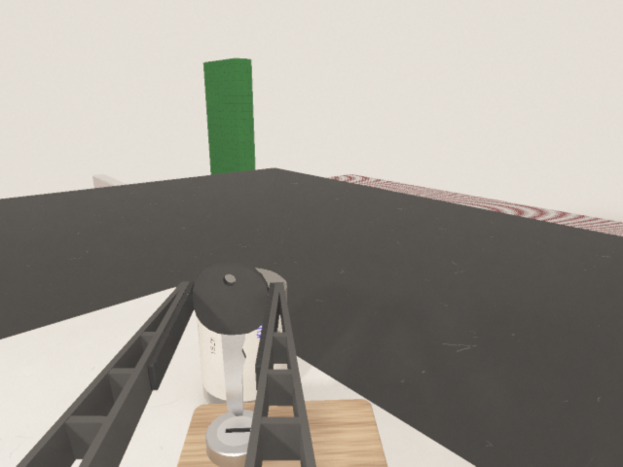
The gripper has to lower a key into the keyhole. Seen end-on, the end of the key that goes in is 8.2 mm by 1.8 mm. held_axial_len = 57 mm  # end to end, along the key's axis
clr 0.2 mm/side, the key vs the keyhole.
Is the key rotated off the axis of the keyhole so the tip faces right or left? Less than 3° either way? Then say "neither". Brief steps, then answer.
Tip at (239, 414)
50 mm back along its center line: (230, 284)
If it were straight, that would be at (232, 283)
The difference has a component of 1.7 px left
At about 3.18 px/mm, that's 1.7 / 3.18 = 0.5 mm
Its rear end leans asin(0.5 / 50) = 1° that way, so its tip points right
=> neither

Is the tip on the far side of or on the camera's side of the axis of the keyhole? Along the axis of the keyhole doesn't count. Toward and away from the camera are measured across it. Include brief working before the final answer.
Tip at (239, 414), keyhole at (237, 430)
Gap along the axis ≈ 2.6 mm
Pushed straight in, it lands at (240, 420)
Its miss has a component of 9.6 px away from the camera
Scale that way ≈ 2.0 px/mm
Offset = 9.6 / 2.0 = 4.8 mm
=> Far side

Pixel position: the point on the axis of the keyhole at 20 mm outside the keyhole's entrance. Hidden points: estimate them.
(234, 380)

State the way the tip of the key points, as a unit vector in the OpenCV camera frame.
[0.01, 0.95, 0.30]

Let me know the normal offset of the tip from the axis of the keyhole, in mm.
4.9
